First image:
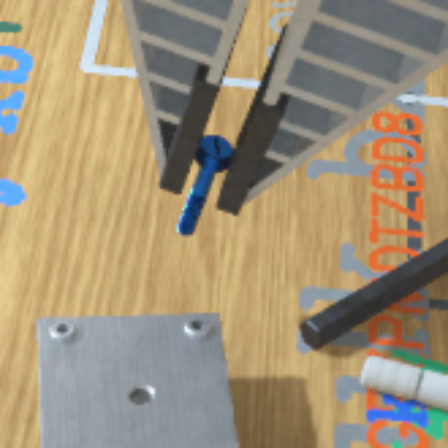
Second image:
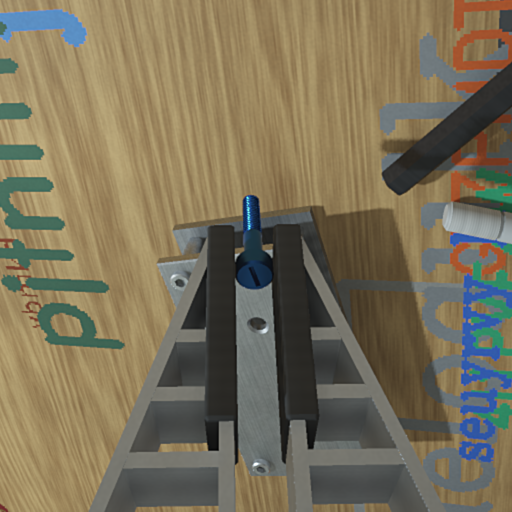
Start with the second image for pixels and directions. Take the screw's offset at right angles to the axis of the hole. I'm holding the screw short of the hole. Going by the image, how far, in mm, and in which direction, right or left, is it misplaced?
10 mm, left
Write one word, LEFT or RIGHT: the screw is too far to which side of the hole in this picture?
LEFT
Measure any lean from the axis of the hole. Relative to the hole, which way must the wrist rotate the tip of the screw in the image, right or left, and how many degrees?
Right, 12 degrees
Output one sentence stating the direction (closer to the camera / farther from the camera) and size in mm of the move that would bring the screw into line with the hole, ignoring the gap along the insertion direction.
Move it 43 mm farther from the camera.
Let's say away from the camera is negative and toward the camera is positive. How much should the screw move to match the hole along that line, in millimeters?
-43 mm
